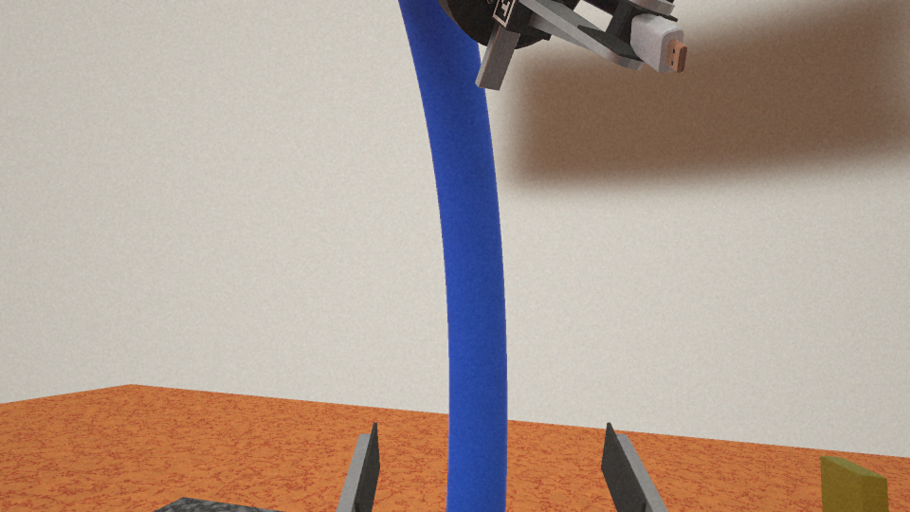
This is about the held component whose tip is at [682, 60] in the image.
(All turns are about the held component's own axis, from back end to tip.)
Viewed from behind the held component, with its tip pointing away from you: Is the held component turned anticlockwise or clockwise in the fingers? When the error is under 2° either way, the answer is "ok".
clockwise

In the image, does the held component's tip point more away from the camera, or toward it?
toward
